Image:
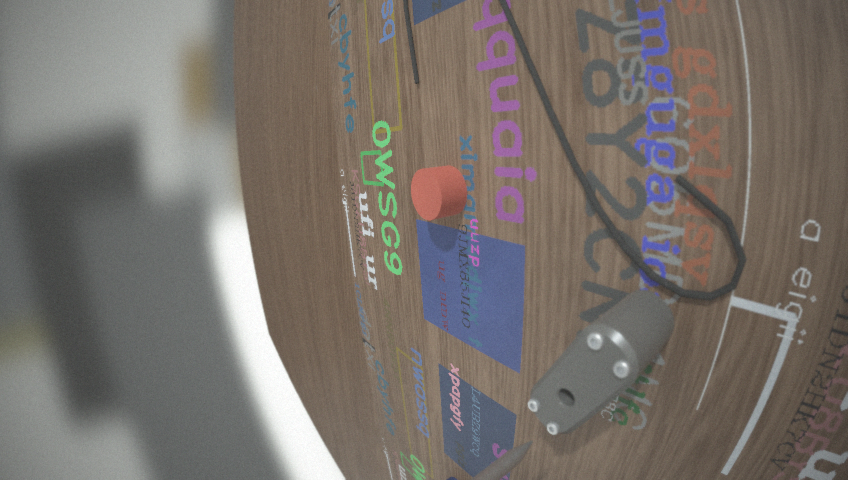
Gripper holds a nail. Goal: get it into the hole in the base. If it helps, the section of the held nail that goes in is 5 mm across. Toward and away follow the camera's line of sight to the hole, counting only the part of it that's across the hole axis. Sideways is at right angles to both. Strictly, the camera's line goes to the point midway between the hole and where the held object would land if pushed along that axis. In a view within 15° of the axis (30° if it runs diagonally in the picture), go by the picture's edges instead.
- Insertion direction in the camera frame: [0.82, -0.21, 0.54]
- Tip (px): (532, 441)
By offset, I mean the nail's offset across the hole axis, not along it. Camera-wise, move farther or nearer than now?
Nearer
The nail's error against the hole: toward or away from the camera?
Away
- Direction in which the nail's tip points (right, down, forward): [0.79, -0.26, 0.55]
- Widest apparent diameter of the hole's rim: 19 px
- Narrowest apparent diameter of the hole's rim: 13 px
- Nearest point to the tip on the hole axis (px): (531, 424)
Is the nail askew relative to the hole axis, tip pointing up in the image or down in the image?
Up
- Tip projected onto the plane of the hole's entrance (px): (564, 414)
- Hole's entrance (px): (565, 398)
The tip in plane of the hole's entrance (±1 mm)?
No
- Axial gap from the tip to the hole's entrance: 15.6 mm
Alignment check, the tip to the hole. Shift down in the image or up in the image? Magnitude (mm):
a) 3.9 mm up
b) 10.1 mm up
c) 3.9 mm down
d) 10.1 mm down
a
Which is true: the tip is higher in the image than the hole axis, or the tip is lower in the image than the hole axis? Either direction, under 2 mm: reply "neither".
Lower
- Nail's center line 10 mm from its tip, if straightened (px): (507, 460)
